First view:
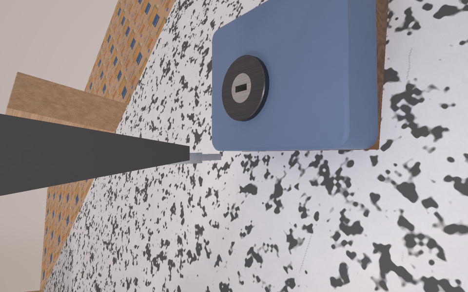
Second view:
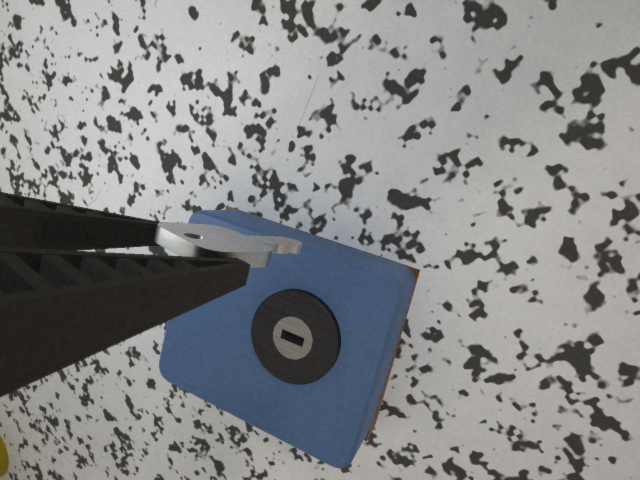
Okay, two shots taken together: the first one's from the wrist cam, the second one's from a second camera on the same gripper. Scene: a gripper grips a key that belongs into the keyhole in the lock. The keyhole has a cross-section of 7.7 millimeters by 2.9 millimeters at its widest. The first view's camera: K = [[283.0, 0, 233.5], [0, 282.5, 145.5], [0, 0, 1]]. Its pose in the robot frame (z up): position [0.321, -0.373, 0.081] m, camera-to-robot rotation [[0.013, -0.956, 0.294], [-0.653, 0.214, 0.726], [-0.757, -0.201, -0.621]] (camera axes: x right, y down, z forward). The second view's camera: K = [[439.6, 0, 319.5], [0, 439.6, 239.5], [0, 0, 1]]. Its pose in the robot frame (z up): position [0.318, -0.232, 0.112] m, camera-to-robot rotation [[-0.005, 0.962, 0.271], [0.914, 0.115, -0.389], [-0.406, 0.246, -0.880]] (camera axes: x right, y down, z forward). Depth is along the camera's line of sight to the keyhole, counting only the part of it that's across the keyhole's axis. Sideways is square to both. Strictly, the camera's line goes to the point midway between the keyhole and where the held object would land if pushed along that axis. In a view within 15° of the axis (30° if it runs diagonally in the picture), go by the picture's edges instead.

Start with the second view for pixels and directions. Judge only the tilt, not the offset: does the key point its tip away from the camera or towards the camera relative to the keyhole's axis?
towards
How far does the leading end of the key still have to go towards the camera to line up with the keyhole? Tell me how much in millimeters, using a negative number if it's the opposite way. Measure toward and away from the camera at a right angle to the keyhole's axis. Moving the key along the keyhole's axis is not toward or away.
-20
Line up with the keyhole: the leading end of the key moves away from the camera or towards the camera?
away
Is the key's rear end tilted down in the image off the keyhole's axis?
no
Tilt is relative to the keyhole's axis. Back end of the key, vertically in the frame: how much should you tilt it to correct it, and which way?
10°, down
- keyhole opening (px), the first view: (241, 88)
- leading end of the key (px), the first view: (218, 156)
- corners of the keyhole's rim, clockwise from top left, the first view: (235, 86), (246, 83), (246, 89), (235, 92)
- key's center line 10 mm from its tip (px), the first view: (202, 157)
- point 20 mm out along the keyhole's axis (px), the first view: (203, 80)
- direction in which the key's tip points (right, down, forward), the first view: [0.58, 0.02, 0.81]
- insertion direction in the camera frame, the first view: [0.77, 0.02, 0.64]
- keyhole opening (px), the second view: (292, 338)
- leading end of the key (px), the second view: (297, 245)
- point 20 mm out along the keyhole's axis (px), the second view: (260, 359)
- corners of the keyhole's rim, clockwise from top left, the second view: (282, 329), (304, 338), (302, 347), (280, 337)
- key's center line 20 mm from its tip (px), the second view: (243, 244)
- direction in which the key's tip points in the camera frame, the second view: [0.58, 0.02, 0.81]
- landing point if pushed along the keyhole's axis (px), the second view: (315, 241)
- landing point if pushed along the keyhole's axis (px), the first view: (242, 156)
